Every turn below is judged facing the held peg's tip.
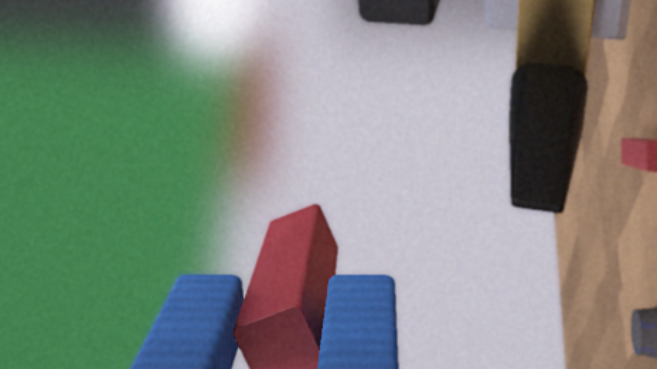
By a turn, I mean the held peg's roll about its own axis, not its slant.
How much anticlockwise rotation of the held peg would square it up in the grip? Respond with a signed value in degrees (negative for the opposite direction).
22
